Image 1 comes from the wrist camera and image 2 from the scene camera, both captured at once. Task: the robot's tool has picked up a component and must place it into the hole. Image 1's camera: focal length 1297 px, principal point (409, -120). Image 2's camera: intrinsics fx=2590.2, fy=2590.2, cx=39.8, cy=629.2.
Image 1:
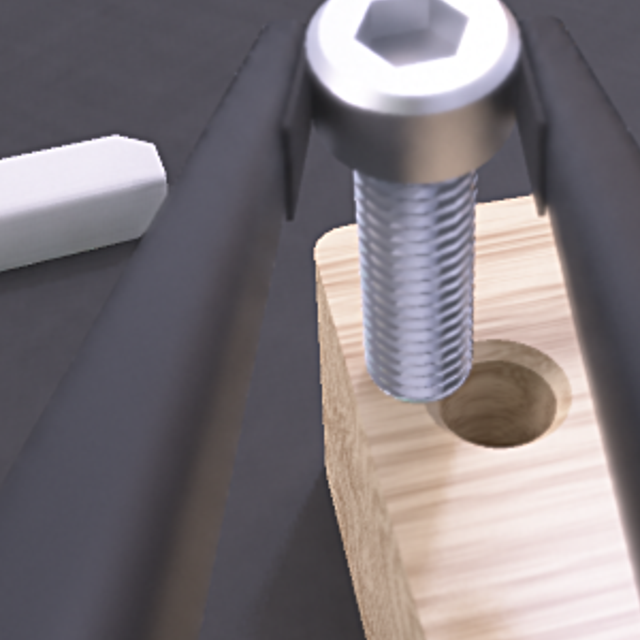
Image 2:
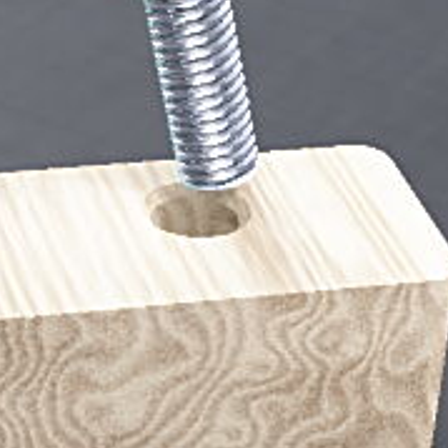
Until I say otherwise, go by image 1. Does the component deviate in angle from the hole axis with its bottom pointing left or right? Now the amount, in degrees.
0 degrees
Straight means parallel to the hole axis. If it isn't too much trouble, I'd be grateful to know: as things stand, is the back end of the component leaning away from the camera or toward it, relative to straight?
Toward
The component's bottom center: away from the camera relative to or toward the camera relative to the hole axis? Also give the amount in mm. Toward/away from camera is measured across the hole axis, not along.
3.3 mm away
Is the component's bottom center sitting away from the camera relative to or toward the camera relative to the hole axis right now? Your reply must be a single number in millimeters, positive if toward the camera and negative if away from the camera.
-3.3
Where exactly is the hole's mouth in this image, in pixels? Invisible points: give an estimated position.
(497, 391)
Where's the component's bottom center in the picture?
(418, 357)
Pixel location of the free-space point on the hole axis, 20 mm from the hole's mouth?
(498, 234)
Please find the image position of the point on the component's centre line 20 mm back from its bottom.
(416, 236)
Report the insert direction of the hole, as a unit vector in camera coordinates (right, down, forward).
[0.02, 0.93, 0.36]
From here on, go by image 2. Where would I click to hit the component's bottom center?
(219, 173)
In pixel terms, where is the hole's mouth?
(195, 209)
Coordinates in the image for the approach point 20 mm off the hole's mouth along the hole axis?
(206, 80)
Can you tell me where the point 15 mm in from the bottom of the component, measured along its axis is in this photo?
(201, 79)
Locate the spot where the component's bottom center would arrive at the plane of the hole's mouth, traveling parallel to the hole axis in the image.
(218, 182)
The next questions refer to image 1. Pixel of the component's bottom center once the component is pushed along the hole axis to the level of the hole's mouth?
(419, 368)
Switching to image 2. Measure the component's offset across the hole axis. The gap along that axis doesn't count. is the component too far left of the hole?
no
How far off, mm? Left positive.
-3.0 mm
